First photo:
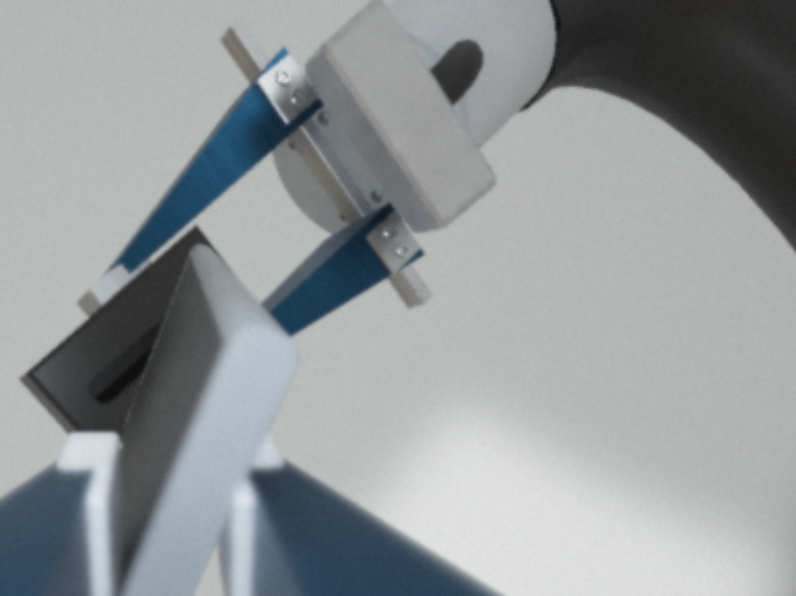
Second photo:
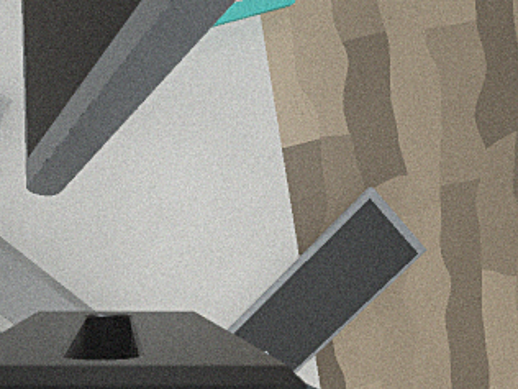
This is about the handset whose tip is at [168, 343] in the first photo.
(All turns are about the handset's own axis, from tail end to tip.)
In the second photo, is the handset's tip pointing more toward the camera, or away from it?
Toward
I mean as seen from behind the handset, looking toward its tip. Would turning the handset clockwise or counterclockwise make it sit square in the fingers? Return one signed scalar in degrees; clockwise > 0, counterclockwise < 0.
-22
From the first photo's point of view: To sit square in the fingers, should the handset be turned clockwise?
No
